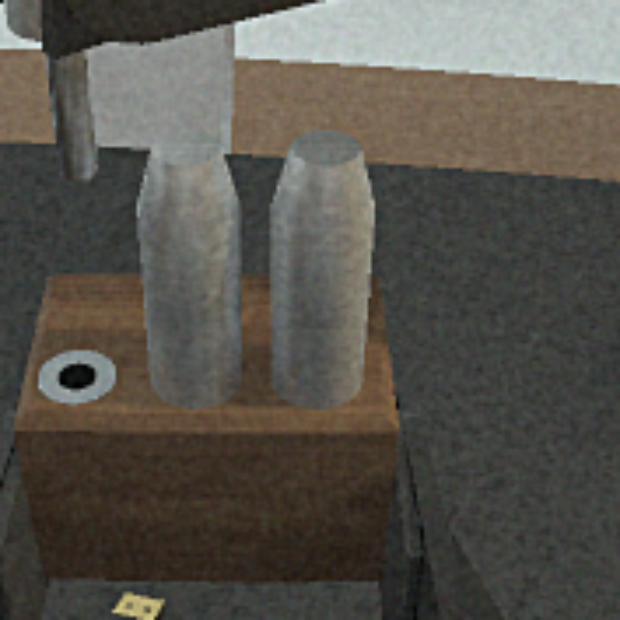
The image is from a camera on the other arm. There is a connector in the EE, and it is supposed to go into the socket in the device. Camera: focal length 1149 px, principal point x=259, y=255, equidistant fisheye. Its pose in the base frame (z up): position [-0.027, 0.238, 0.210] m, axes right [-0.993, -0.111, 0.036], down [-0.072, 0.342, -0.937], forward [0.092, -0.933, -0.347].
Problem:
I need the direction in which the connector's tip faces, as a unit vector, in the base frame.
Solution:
[-0.01, -0.29, -0.96]
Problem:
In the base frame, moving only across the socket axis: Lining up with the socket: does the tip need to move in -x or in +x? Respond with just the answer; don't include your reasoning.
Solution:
+x
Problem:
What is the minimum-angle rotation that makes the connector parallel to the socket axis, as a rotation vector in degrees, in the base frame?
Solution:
[0, -1, 0]
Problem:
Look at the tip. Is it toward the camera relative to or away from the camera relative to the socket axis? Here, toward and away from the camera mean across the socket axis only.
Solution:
Away
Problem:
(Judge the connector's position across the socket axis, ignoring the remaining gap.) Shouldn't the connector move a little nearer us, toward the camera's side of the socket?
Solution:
Yes
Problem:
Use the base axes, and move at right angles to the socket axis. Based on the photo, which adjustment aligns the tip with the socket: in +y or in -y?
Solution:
+y
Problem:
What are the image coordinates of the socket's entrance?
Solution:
x=77, y=376
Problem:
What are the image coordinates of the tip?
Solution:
x=78, y=175
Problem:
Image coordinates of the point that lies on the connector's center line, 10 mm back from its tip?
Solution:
x=69, y=90
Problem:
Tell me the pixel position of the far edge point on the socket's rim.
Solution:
x=75, y=363
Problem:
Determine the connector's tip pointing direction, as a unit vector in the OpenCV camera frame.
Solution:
[0.01, 0.80, 0.60]
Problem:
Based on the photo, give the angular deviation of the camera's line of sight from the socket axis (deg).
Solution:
47.8
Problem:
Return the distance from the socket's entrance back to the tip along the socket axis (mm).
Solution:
25.7
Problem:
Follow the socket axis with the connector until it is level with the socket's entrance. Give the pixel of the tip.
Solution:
x=99, y=360
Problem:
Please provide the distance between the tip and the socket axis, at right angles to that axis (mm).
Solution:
3.7
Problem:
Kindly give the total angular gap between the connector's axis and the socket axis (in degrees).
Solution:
0.6
